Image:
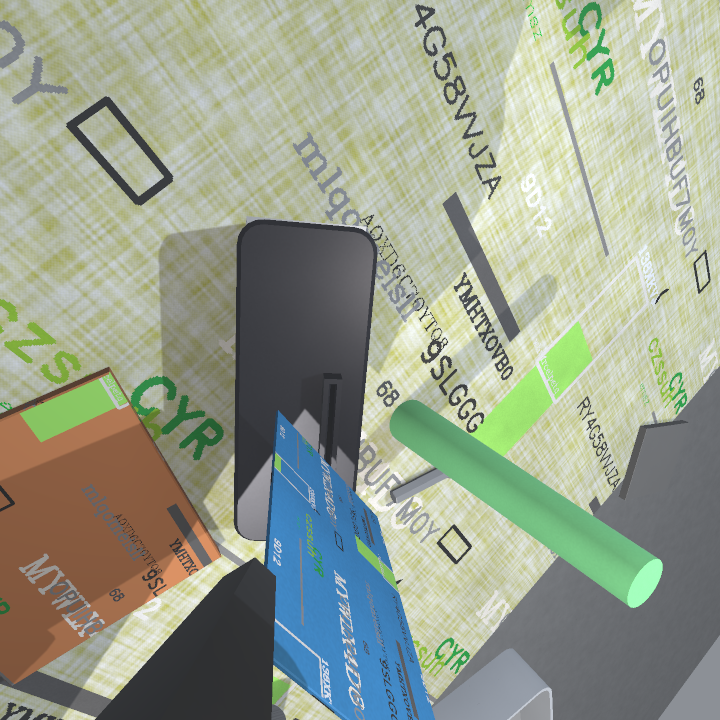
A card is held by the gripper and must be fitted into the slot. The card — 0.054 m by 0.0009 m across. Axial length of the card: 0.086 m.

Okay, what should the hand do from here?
Turn the card 42.0° clockwise, as seen from its rear end. Then push it straight in.
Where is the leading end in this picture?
(329, 466)
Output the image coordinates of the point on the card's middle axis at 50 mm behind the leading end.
(345, 576)
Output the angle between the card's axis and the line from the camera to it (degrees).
30.5°
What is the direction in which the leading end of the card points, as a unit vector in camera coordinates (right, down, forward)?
[-0.14, -0.30, 0.95]
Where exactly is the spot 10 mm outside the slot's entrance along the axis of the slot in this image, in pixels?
(329, 474)
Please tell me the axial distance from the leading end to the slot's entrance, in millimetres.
5.0 mm
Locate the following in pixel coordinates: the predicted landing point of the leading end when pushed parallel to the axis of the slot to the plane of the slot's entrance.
(328, 459)
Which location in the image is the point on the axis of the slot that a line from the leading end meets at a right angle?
(328, 466)
